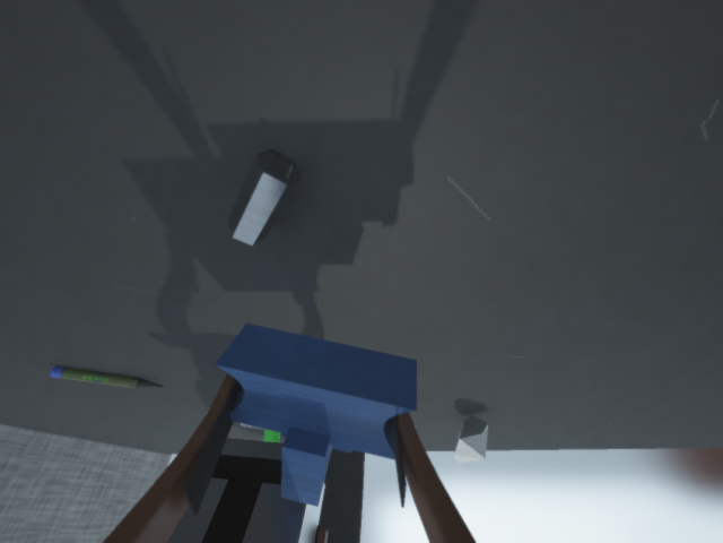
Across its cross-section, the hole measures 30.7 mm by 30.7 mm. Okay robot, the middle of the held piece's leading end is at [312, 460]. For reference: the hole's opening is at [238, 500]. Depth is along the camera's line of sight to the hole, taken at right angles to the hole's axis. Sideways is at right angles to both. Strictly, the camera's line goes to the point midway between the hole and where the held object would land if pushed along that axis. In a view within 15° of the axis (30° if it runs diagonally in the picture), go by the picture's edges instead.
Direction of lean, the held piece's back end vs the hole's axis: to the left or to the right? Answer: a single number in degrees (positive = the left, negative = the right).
-8
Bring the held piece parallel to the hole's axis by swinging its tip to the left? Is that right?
no
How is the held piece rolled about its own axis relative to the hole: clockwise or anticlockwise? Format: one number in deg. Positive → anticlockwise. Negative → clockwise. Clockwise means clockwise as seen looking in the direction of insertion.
-4
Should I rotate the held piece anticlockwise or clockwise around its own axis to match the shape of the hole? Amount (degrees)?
4° anticlockwise
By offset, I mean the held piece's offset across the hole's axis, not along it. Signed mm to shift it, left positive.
28.4 mm
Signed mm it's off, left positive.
-28.4 mm
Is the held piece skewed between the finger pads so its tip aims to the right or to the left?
left
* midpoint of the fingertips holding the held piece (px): [315, 377]
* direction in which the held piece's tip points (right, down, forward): [-0.14, 0.86, 0.50]
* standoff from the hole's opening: 4.2 mm
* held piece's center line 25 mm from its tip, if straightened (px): [305, 421]
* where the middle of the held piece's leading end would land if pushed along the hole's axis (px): [313, 466]
